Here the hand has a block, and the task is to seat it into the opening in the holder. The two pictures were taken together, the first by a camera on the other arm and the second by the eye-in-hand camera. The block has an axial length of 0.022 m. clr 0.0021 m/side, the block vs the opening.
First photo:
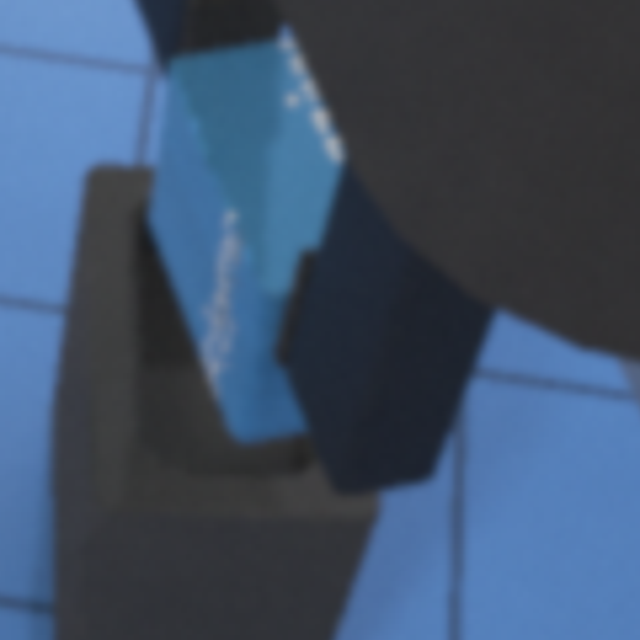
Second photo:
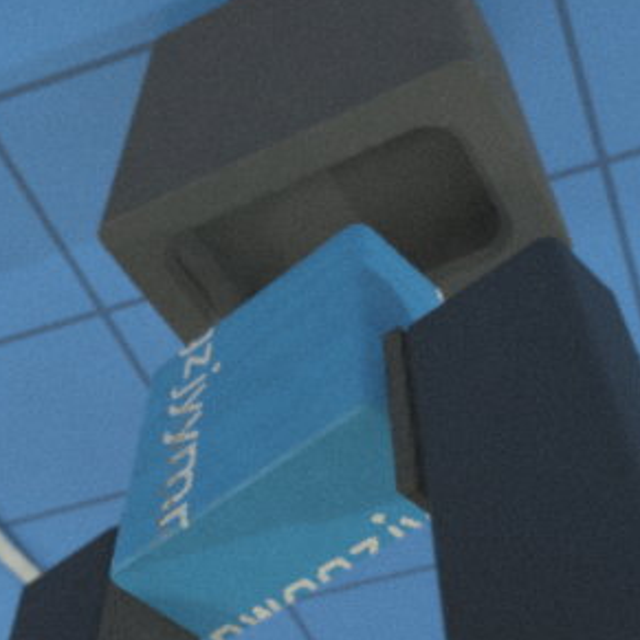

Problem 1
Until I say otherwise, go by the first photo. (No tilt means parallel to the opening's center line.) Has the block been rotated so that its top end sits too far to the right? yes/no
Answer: no

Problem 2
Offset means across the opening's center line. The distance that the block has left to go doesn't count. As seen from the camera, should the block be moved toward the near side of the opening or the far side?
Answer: far

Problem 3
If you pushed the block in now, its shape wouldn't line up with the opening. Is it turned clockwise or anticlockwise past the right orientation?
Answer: It's turned anticlockwise past it.

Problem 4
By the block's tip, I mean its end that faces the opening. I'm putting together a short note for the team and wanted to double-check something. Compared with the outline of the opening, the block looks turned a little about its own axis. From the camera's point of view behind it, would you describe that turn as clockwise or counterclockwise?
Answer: Counterclockwise

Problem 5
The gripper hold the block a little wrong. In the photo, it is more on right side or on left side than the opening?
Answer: Right side

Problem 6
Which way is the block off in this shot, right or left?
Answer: It's off to the right.

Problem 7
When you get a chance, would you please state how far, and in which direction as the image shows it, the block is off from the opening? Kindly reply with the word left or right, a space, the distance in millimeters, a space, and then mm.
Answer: right 2.1 mm
